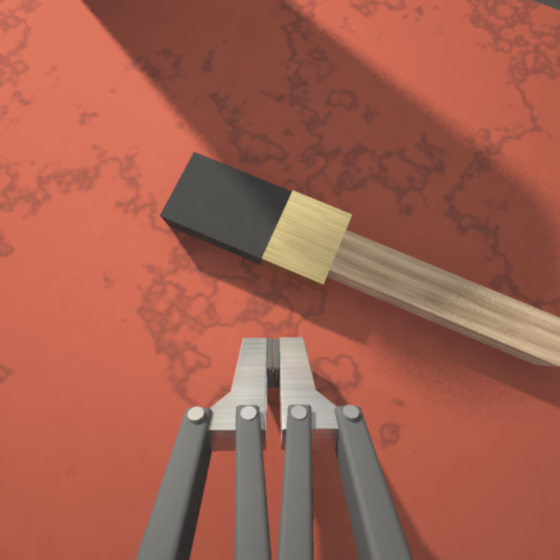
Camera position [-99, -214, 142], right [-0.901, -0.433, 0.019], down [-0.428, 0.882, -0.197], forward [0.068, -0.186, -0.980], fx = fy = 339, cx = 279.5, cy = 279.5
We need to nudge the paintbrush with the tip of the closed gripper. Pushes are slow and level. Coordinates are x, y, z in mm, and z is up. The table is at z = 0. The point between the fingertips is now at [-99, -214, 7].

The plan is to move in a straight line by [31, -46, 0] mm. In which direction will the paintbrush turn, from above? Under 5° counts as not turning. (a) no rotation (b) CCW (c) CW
c
